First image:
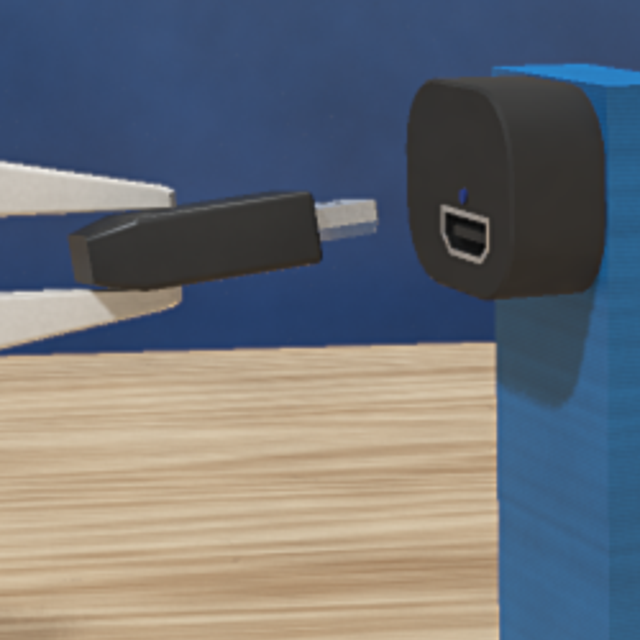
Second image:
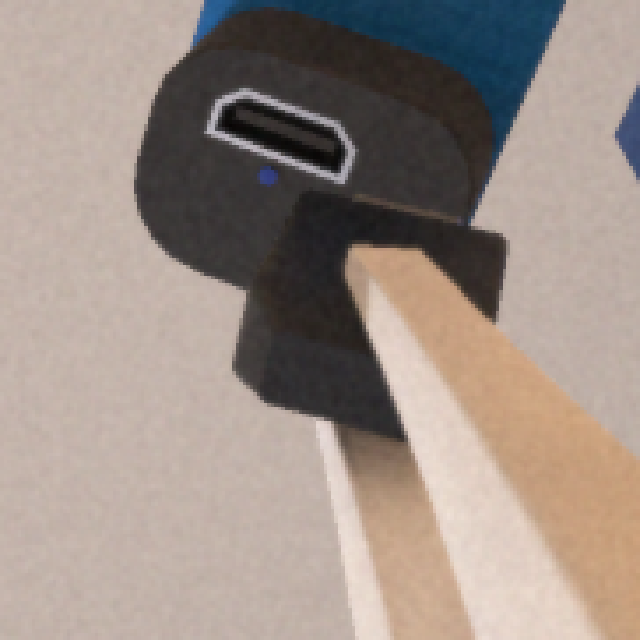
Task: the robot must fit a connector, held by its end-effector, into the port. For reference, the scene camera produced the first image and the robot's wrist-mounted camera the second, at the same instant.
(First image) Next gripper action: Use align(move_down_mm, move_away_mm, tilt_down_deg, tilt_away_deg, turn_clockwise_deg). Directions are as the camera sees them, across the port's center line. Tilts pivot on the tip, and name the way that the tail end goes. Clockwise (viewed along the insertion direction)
align(3.5, -15.3, -5, -4, 7)
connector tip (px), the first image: [363, 216]
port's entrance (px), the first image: [465, 235]
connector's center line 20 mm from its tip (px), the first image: [220, 238]
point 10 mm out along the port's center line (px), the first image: [395, 239]
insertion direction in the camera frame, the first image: [0.87, -0.09, 0.48]
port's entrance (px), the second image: [282, 132]
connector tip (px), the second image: [403, 225]
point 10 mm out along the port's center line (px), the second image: [256, 166]
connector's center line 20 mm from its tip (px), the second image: [377, 299]
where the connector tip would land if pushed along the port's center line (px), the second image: [419, 194]
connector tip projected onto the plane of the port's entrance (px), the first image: [420, 212]
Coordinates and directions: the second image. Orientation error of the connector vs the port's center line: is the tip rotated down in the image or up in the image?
down
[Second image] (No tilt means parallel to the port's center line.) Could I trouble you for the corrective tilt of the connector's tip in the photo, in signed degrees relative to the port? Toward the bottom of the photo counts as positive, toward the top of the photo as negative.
-5°
